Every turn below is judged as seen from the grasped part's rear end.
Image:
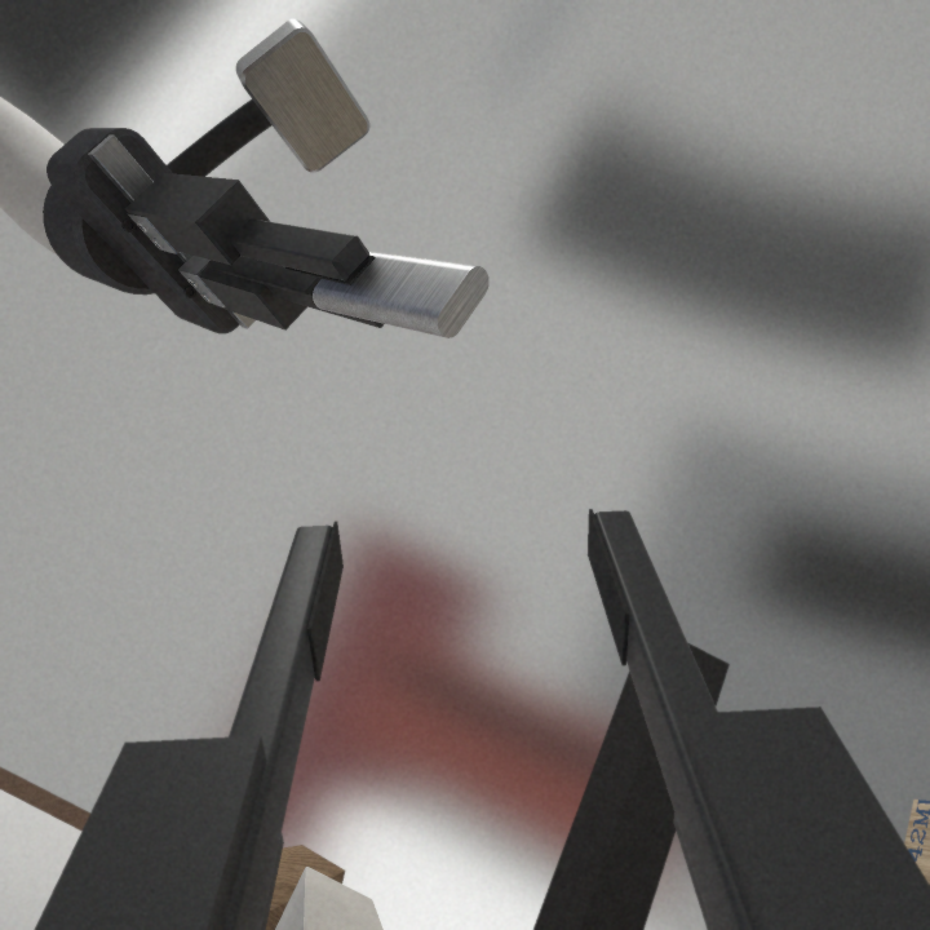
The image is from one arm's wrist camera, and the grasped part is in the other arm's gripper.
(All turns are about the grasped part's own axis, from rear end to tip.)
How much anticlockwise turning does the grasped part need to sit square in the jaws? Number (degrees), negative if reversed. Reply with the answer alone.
5
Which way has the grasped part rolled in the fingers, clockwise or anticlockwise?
Clockwise
